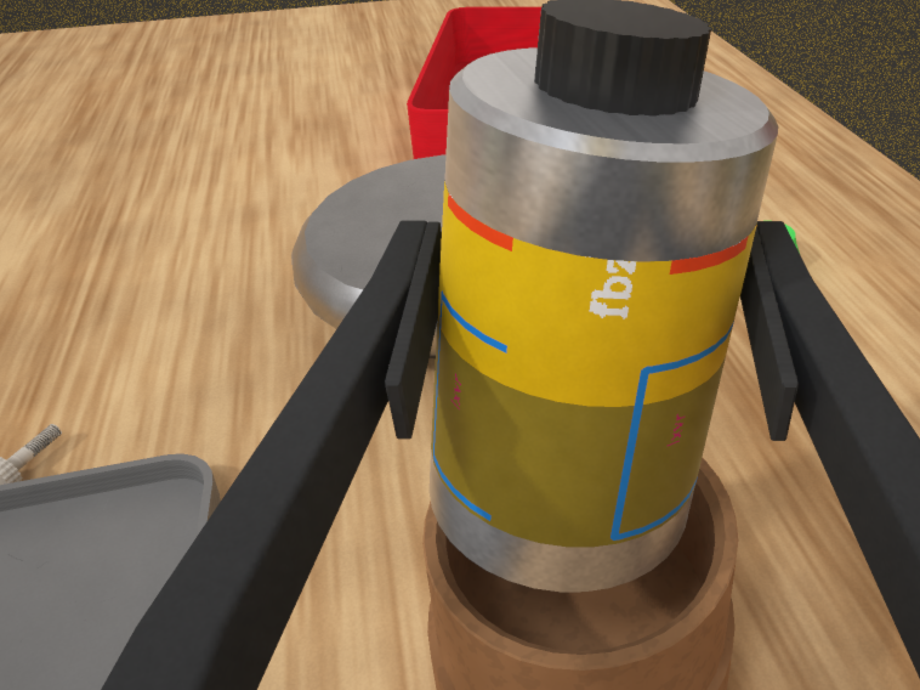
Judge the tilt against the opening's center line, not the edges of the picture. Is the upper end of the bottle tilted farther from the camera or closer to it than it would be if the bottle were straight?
farther
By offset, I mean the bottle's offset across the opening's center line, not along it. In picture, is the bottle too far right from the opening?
No
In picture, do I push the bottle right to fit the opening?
Yes
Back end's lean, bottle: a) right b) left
a
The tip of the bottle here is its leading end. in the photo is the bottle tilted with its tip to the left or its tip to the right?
left
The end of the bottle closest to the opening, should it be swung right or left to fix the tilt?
It should be swung right.
